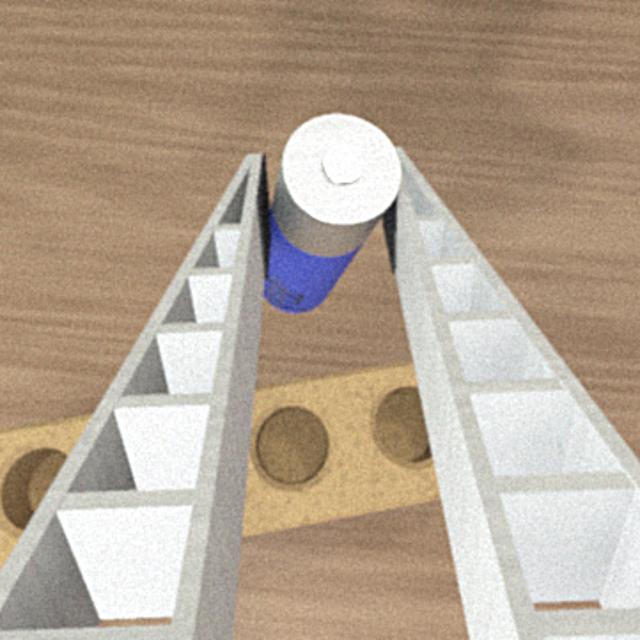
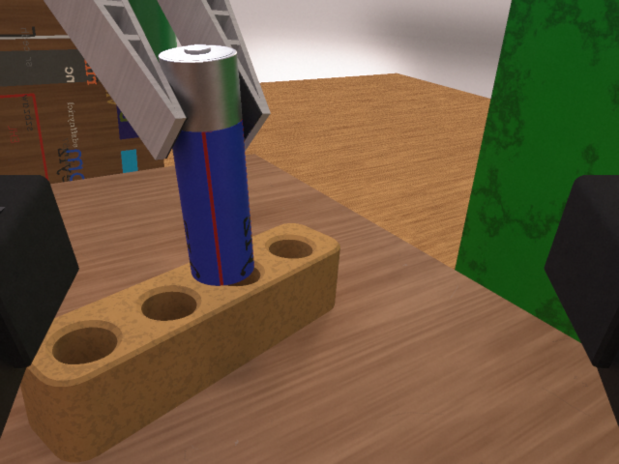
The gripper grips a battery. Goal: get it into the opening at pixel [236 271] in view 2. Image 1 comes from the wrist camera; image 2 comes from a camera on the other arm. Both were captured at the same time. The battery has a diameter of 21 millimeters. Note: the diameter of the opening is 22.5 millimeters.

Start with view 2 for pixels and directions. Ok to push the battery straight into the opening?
No. Tilt the battery's back end 5 degrees right and 3 degrees away from the camera, pivoting on its leading end. Shift the battery 5 mm right and 60 mm away from the camera. Then slide it straight in.
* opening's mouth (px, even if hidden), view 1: (168, 466)
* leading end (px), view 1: (295, 275)
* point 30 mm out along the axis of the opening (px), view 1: (147, 466)
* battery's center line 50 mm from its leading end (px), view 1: (324, 208)
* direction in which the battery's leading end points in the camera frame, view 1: [-0.14, 0.38, 0.91]
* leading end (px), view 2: (223, 268)
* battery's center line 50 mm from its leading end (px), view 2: (206, 124)
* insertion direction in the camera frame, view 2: [-0.06, 0.89, 0.45]
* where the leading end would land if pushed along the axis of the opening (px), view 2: (223, 354)
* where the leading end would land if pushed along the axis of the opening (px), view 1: (293, 306)

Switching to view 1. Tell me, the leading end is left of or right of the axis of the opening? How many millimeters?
right, 36 mm

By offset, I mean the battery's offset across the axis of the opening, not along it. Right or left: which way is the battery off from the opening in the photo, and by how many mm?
Right, 36 mm
